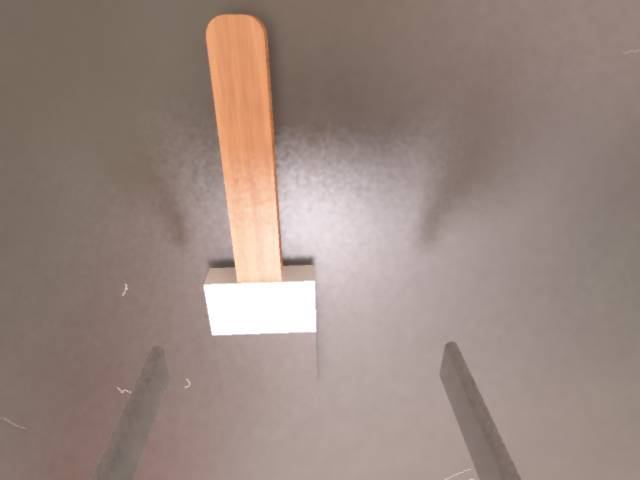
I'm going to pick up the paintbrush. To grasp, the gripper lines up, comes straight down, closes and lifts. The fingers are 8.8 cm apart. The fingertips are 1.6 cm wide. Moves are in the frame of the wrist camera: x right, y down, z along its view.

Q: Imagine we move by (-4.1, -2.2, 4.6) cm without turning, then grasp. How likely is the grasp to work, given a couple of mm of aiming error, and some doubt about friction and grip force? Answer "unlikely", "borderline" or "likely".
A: borderline

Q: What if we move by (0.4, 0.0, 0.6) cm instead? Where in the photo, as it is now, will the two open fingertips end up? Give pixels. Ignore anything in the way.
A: (186, 357) and (447, 353)

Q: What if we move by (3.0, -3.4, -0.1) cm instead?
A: (262, 257) and (534, 254)
